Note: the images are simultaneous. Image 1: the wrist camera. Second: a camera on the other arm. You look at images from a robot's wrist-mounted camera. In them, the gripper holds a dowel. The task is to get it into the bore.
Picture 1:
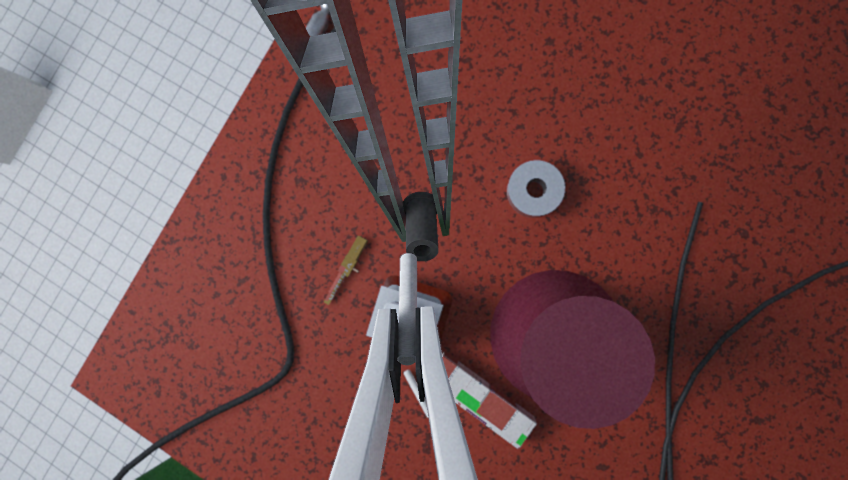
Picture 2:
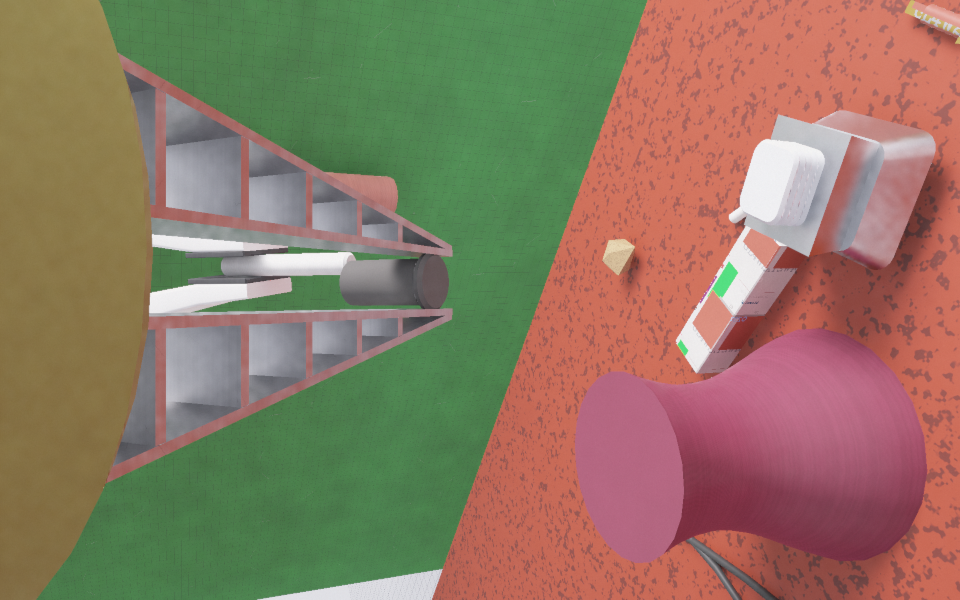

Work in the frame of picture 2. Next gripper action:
Swing the dowel's rear end 3° away from the camera, pivoting on its tip. Move the dowel 5.0 mm down in the image and 1.2 mm toward the camera. Then slide it straight in.

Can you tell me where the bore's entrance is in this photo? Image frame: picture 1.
(422, 250)

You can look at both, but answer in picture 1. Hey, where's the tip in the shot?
(408, 257)

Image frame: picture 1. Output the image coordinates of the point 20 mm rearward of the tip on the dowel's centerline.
(408, 302)

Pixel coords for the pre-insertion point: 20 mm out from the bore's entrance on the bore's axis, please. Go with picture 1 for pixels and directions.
(423, 296)

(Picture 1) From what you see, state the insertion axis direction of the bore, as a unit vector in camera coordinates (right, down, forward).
[-0.03, -0.72, 0.69]

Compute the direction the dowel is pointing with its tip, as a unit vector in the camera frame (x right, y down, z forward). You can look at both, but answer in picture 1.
[-0.02, -0.69, 0.72]

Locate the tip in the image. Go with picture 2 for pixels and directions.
(351, 263)

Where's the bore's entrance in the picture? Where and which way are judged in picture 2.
(353, 283)

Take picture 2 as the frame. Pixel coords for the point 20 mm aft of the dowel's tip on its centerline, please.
(288, 264)

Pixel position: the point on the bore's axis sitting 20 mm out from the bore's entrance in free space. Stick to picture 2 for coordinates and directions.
(292, 283)

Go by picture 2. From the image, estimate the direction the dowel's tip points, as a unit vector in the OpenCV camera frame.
[0.91, 0.00, -0.41]

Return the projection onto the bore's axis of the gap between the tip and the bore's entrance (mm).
1.4

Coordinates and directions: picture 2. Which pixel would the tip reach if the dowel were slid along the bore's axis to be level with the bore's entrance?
(355, 263)

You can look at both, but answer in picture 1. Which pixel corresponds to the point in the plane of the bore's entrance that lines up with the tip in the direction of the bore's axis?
(408, 254)

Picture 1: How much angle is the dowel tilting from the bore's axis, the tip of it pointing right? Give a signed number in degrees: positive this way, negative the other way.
1
